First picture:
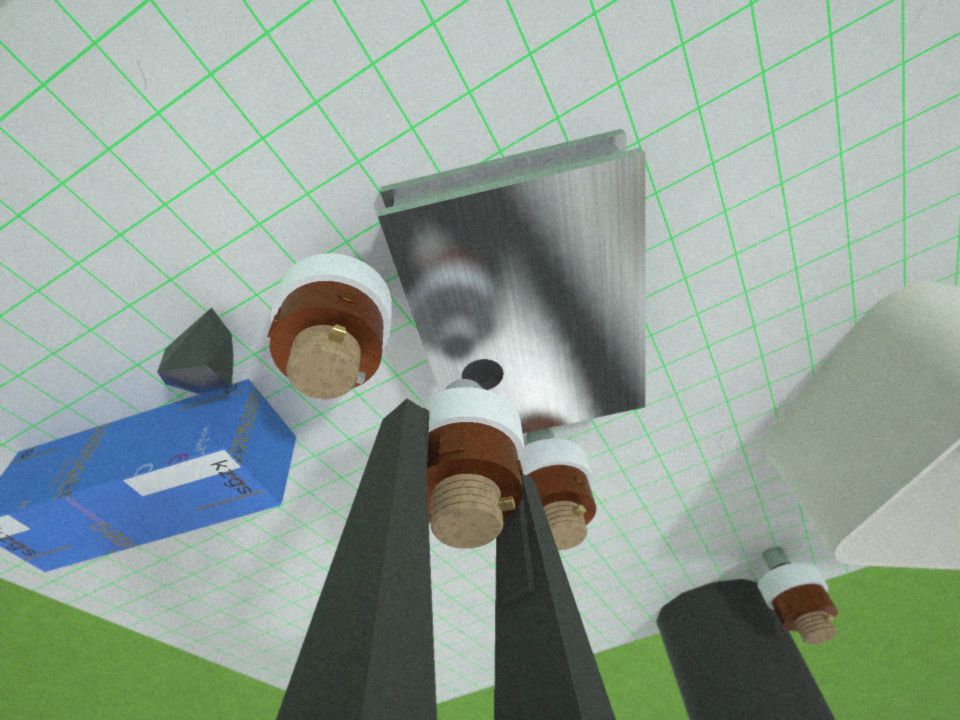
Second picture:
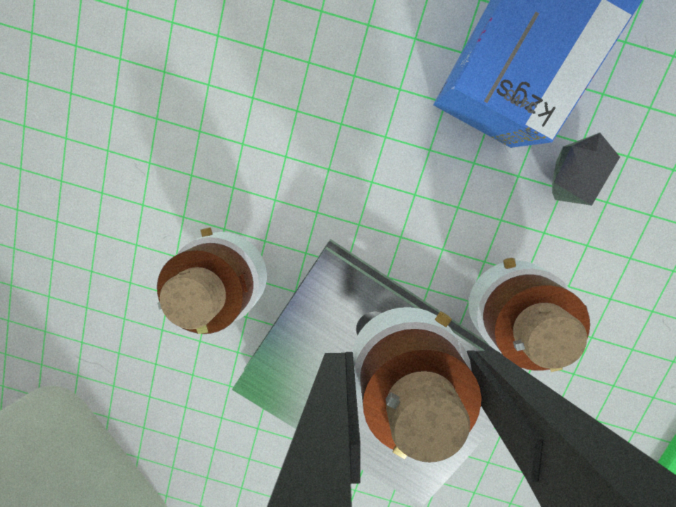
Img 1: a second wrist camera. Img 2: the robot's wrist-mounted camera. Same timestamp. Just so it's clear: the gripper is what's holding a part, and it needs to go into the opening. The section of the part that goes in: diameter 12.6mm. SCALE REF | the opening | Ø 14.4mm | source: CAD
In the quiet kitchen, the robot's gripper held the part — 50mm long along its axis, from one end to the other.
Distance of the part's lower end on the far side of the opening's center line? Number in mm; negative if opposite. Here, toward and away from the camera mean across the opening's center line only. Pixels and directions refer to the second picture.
-1.8

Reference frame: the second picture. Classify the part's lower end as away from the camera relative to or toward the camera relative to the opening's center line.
Toward

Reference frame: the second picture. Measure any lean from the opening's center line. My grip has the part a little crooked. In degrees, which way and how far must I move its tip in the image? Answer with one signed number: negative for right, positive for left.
-3.9°

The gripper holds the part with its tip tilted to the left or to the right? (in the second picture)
The tip is tilted to the left.
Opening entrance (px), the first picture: x=482, y=375
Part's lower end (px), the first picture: x=463, y=393
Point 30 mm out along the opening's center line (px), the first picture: x=493, y=442
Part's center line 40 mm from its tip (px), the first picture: x=466, y=497
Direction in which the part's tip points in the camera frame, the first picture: [-0.04, -0.61, 0.79]
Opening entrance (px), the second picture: x=374, y=329
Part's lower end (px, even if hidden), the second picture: x=397, y=336
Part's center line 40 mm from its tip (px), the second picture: x=422, y=404
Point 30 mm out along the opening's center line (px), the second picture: x=377, y=370
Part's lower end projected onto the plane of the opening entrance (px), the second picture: x=394, y=322
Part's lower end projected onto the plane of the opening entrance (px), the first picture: x=461, y=369

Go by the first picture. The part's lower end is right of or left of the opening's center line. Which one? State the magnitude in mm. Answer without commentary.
Left, 6.9 mm

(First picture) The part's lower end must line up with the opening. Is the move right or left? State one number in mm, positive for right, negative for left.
6.9

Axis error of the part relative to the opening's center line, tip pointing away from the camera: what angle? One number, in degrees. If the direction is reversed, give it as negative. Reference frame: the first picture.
2.4

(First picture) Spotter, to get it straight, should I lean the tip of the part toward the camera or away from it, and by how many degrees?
Toward the camera, 2.4°
